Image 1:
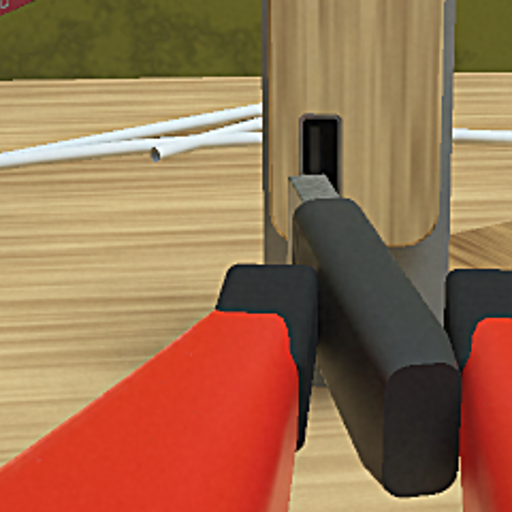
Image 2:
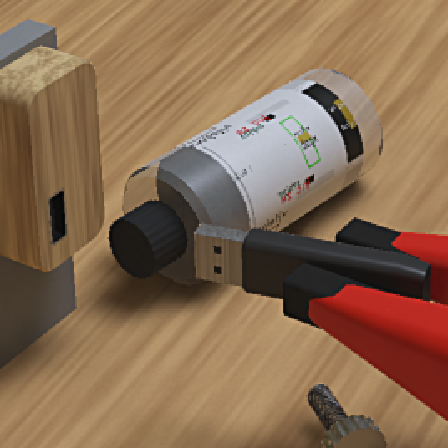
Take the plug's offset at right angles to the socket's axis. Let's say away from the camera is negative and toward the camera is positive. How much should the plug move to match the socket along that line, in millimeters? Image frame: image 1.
-4.3 mm
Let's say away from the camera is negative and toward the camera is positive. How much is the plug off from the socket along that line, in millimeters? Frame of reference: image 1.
+4.3 mm
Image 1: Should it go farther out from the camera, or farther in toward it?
Farther out from the camera, 4.3 mm.
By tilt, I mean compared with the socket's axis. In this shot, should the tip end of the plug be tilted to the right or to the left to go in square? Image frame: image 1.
It should be tilted to the right.
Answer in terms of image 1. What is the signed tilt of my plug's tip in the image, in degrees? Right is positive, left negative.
-14°
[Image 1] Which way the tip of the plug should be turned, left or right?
It should be turned to the right.
